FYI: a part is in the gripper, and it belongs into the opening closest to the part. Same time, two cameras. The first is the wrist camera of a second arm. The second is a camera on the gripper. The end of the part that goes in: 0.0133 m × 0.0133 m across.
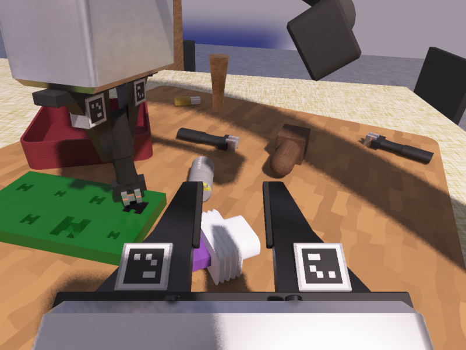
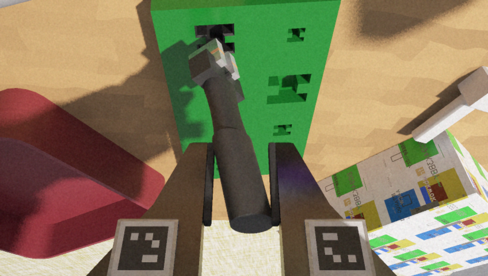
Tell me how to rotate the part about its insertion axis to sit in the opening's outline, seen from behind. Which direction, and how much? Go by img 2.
Clockwise, 32 degrees
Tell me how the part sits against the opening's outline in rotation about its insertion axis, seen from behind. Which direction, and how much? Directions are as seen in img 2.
Counterclockwise, 32 degrees
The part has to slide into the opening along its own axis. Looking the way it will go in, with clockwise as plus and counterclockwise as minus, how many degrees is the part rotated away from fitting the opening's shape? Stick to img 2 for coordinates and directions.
-32°
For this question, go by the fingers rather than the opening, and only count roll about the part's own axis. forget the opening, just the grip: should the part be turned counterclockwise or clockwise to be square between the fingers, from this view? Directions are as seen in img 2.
clockwise
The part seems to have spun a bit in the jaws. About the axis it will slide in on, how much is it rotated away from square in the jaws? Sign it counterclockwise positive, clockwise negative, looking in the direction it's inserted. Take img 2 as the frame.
31°
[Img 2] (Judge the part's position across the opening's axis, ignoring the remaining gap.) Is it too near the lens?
No
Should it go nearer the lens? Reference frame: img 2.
Yes
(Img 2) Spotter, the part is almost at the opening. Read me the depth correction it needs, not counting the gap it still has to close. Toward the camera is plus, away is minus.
+2.9 mm
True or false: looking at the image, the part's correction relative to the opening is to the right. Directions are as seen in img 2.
True
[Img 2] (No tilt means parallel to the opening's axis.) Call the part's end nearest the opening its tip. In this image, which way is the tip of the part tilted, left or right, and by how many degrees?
Left, 7 degrees
